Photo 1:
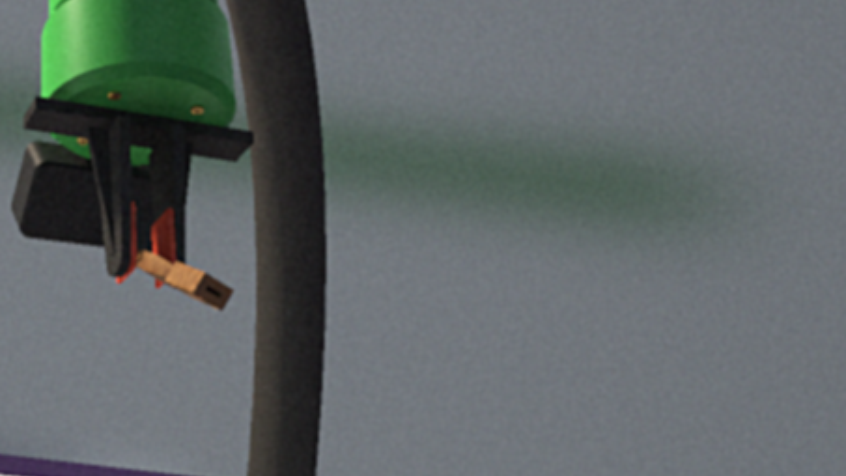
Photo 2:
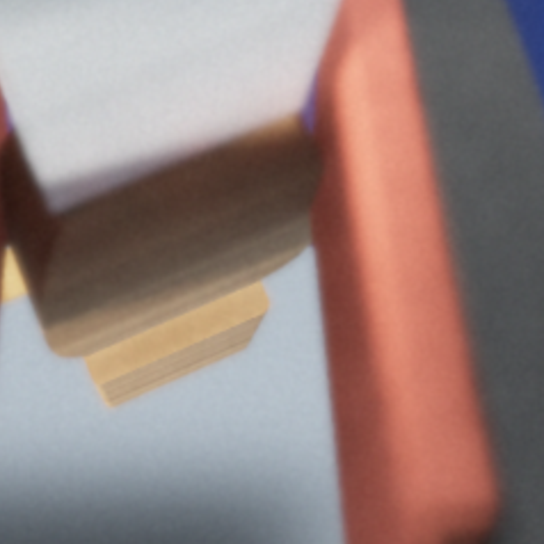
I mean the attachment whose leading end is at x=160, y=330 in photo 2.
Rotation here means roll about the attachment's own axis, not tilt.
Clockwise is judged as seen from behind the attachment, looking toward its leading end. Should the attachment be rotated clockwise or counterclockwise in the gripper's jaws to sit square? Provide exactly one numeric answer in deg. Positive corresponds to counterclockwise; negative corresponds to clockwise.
-23
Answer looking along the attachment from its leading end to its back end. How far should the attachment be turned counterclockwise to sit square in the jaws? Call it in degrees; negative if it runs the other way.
23
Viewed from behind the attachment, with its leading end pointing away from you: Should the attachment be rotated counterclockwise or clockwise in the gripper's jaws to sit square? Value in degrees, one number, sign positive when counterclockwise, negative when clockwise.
-23
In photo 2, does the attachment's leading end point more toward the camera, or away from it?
away
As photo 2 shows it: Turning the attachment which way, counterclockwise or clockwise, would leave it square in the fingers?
clockwise
